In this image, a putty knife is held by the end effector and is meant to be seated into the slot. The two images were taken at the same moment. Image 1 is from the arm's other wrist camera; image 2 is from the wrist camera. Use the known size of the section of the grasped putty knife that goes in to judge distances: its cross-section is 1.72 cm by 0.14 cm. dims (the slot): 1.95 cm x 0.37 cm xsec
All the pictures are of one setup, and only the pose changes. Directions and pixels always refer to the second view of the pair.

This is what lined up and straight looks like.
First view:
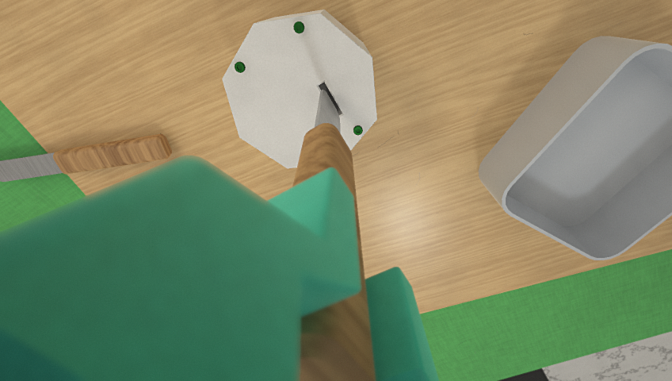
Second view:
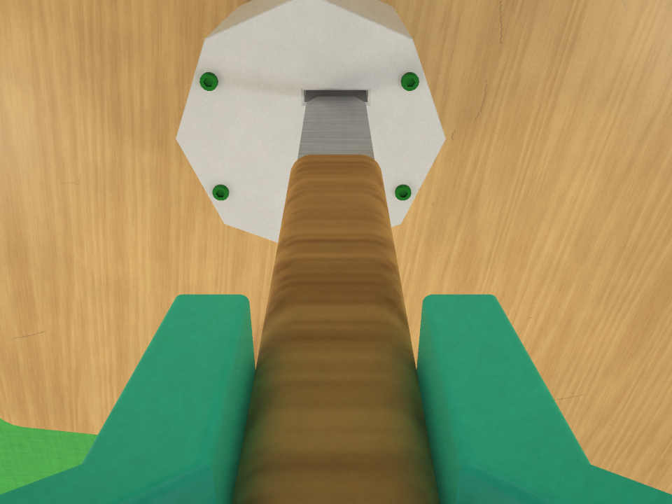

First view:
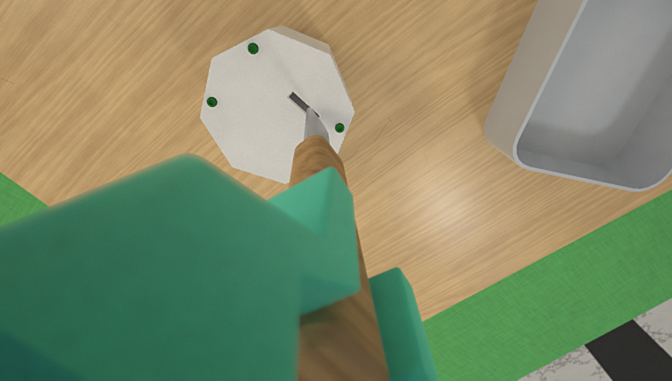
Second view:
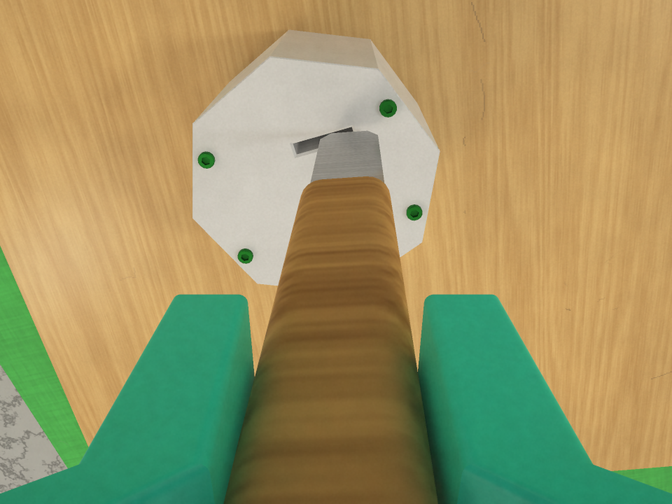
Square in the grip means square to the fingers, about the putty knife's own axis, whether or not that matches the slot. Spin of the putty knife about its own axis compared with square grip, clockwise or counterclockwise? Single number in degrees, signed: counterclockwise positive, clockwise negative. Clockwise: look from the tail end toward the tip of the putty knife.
+5
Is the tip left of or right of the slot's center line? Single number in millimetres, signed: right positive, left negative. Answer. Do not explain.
+8
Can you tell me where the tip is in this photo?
[349, 133]
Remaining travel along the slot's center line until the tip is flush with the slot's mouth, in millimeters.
3 mm

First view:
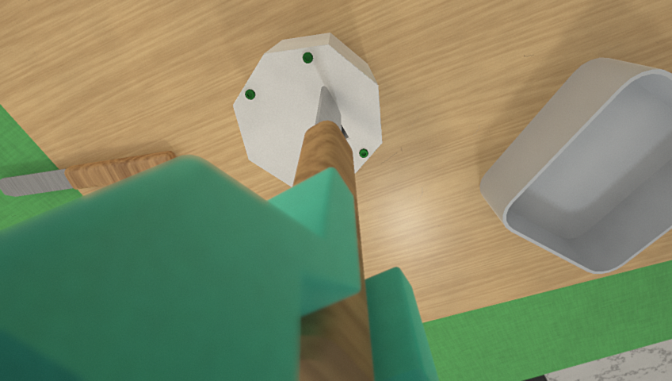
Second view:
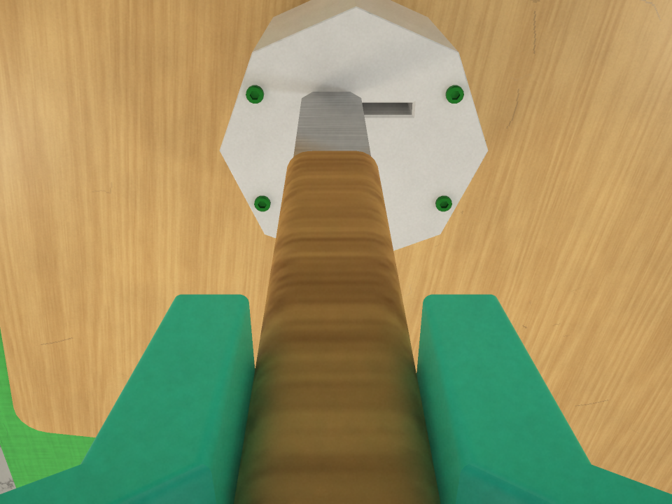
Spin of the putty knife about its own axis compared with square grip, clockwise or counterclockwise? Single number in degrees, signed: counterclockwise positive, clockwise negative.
0
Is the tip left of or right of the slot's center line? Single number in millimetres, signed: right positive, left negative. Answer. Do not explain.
-14
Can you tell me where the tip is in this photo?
[331, 92]
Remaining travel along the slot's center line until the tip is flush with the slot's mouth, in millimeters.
0 mm
